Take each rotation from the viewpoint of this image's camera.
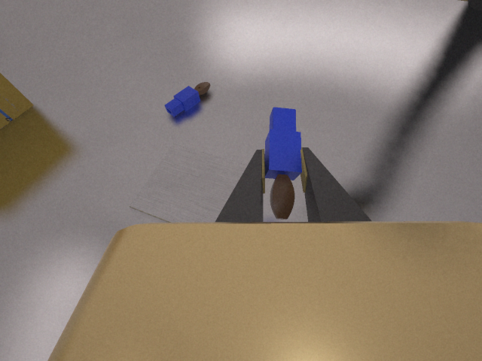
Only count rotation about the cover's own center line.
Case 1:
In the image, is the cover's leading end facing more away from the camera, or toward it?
Away
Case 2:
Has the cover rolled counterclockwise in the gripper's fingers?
No
